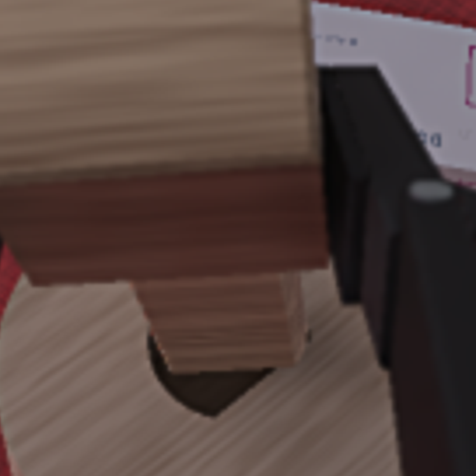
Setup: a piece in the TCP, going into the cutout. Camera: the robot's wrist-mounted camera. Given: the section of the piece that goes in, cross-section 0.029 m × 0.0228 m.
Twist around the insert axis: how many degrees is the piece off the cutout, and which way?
40.7°, clockwise
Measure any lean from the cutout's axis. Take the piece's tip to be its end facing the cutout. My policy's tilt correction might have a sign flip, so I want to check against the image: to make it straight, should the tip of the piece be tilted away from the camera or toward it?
The tip should be tilted toward the camera.
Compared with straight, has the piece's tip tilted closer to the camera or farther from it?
Farther from the camera.
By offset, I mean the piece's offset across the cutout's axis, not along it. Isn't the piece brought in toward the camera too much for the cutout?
No
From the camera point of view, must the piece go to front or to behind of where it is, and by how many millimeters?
To front, 2 mm
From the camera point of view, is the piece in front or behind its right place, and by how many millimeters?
Behind, 2 mm
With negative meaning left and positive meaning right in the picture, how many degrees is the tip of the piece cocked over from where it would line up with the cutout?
9.6°
